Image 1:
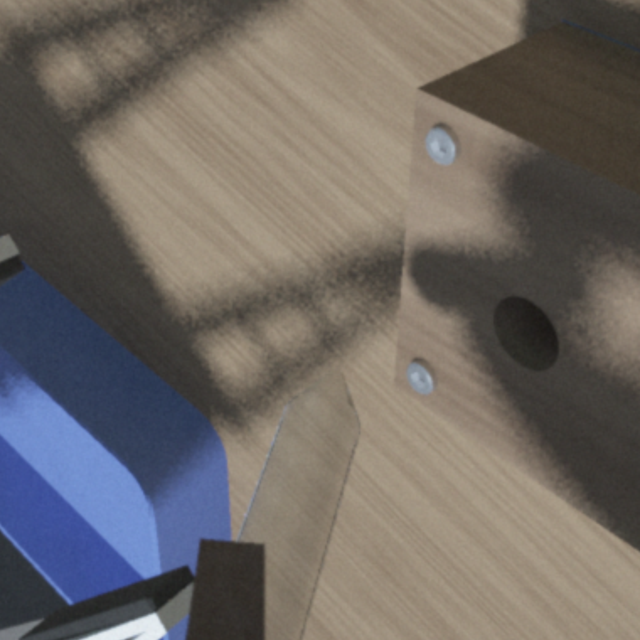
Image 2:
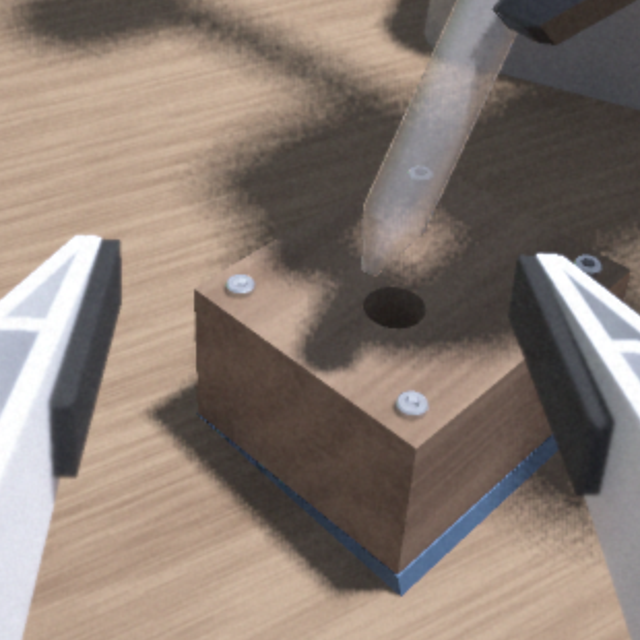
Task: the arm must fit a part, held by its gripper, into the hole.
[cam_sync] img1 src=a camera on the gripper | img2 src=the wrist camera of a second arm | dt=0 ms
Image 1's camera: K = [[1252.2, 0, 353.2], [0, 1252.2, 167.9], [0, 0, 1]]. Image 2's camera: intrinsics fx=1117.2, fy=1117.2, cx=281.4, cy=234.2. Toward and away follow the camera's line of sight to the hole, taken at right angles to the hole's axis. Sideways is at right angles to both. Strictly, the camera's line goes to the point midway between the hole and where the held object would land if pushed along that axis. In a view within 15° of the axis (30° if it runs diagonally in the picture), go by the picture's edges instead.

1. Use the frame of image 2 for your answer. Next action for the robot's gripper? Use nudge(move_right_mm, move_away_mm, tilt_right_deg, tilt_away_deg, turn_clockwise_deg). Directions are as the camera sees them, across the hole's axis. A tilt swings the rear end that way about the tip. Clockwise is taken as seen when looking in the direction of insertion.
nudge(4.5, 14.5, -19, -29, 0)
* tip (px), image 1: (336, 378)
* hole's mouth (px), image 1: (525, 333)
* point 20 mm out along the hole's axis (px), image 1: (417, 408)
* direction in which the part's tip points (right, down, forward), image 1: [0.19, -0.48, 0.85]
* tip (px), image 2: (368, 272)
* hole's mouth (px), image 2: (394, 307)
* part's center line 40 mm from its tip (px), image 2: (488, 12)
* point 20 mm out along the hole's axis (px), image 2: (405, 210)
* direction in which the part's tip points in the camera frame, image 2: [-0.40, 0.90, 0.19]
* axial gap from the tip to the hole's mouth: 0.0189 m
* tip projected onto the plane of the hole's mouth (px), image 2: (360, 366)
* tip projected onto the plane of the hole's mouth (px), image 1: (437, 314)
